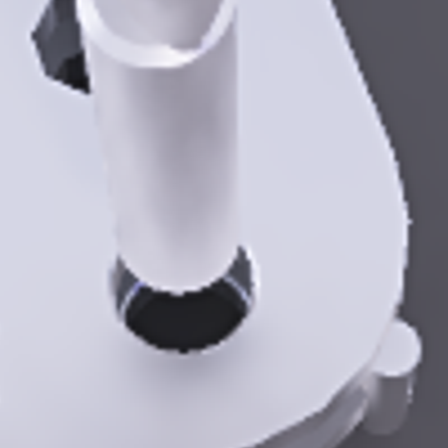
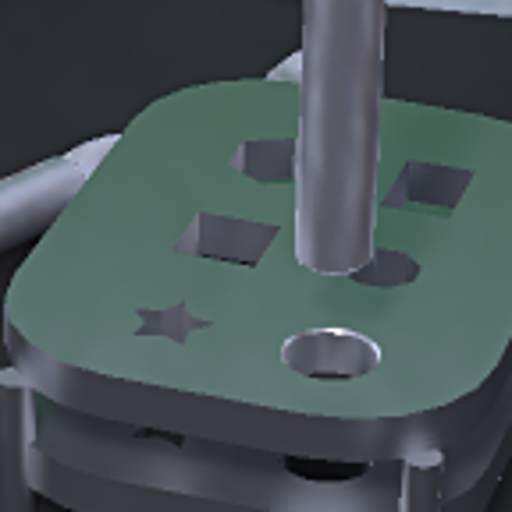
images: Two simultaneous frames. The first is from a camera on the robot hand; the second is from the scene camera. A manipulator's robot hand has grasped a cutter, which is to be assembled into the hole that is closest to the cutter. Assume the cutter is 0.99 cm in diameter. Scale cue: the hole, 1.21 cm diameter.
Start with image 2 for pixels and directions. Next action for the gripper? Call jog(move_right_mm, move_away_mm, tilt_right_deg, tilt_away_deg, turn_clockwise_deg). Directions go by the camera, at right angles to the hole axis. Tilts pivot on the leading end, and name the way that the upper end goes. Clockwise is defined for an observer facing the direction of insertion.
jog(0.2, 0.3, 0, 0, 0)
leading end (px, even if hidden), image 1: (178, 236)
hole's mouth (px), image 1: (182, 282)
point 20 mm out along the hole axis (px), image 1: (175, 209)
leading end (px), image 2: (333, 259)
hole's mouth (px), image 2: (330, 353)
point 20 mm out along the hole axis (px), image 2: (336, 218)
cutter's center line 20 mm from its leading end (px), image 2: (339, 118)
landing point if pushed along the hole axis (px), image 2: (329, 355)
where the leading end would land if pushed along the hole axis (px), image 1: (183, 286)
